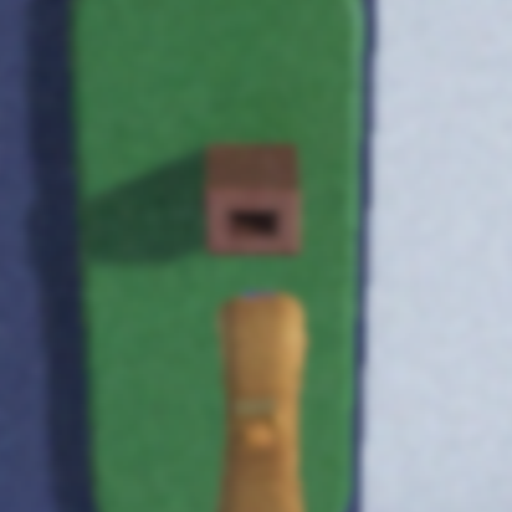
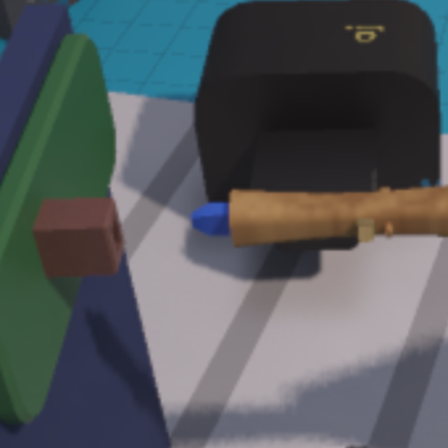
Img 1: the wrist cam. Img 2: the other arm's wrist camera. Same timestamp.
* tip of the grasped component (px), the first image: (260, 296)
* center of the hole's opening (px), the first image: (252, 224)
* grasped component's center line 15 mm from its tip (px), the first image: (260, 393)
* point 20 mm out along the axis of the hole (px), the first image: (252, 343)
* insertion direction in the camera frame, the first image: [0.00, -0.53, 0.85]
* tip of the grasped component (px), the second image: (192, 220)
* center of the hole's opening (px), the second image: (116, 235)
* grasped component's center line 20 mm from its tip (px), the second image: (346, 214)
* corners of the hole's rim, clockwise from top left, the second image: (115, 216), (121, 241), (117, 255), (111, 229)
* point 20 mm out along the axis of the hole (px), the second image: (272, 229)
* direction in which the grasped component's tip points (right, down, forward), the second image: [-1.00, 0.04, -0.04]
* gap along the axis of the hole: 10 mm
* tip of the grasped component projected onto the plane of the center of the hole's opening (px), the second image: (118, 223)
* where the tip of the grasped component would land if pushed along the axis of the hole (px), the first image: (260, 242)

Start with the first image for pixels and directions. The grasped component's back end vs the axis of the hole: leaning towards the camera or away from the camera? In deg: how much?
0°

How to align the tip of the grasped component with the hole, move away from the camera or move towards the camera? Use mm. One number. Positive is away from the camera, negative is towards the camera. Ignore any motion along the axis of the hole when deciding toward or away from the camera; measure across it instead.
-2

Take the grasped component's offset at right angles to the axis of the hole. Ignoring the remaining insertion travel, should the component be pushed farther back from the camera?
No.

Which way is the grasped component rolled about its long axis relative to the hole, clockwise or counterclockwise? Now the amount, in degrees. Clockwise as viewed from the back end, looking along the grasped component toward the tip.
Can't tell exactly from this view: somewhere between 12° clockwise and 19° counterclockwise. I'd look again from closer, or from another side.

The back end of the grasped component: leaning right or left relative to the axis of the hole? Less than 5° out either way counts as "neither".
neither
